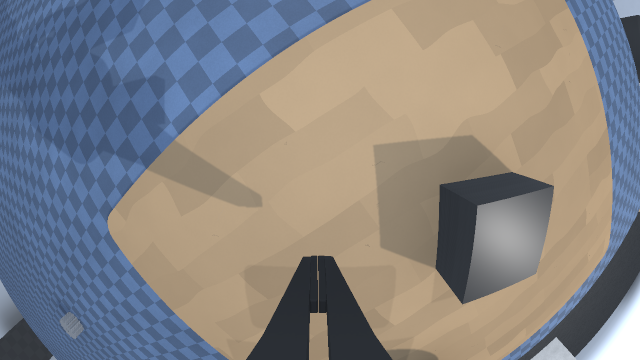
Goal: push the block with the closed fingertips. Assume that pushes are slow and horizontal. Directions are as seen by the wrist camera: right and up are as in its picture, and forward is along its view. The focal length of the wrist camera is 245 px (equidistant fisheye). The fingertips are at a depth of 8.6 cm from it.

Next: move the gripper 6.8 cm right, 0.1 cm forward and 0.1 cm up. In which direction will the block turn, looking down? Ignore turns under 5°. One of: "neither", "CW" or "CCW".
neither

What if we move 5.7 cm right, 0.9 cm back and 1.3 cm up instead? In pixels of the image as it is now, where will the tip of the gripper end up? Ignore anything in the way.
(473, 224)

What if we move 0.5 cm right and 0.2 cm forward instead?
(332, 259)
